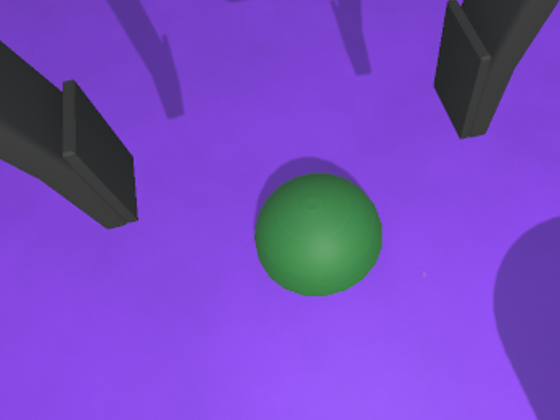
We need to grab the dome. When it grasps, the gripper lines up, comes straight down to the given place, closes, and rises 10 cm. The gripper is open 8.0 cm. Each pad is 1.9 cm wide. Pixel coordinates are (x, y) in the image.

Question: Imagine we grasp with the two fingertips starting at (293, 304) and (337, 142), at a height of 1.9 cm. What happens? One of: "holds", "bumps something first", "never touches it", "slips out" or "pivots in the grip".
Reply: slips out
